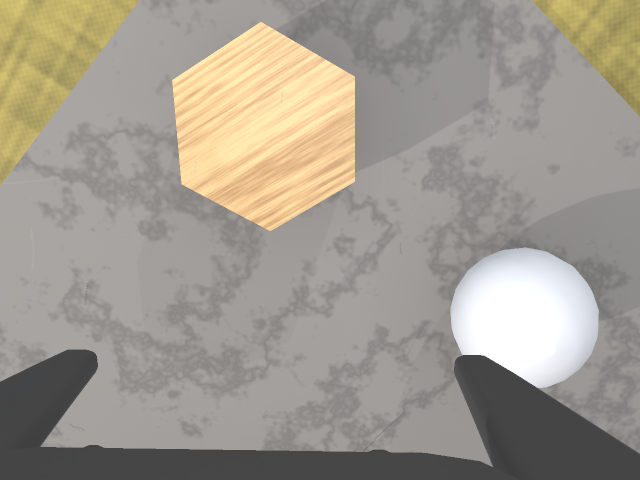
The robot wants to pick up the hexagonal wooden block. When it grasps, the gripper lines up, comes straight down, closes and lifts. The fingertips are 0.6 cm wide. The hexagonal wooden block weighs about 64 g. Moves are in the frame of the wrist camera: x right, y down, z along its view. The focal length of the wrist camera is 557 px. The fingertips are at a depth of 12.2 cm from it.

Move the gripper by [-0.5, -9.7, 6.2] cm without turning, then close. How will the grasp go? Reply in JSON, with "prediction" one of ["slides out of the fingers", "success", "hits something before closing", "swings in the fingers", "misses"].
{"prediction": "slides out of the fingers"}

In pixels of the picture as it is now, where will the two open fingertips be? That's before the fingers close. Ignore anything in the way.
[156, 26] and [393, 29]

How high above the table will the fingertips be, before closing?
2.3 cm
